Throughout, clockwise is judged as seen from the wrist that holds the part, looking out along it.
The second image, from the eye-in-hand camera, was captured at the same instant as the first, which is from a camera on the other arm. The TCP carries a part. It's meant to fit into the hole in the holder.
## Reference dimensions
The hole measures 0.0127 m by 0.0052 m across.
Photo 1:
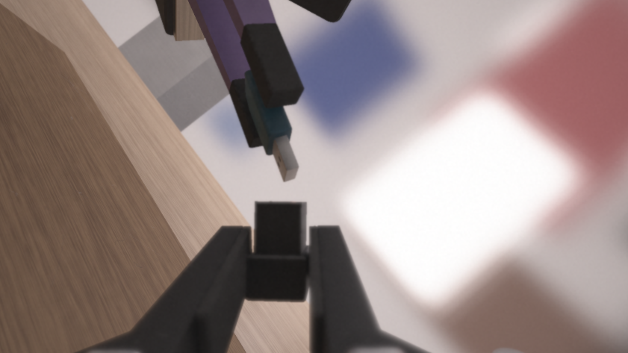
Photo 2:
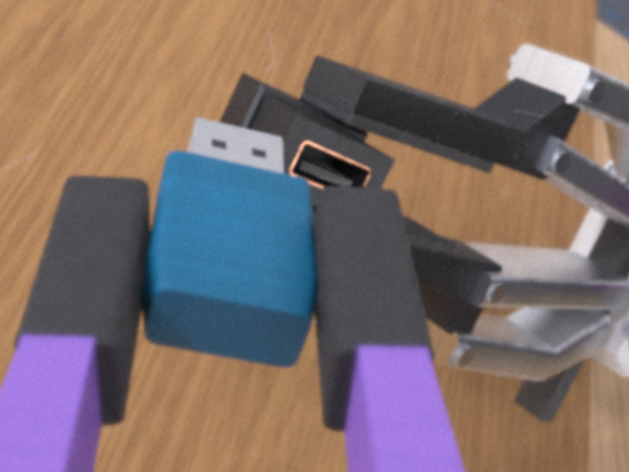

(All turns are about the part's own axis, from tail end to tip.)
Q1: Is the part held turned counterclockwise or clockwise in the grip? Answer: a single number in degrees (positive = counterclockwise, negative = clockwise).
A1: -12
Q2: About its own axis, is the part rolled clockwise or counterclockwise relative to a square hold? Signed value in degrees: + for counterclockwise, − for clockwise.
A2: -12
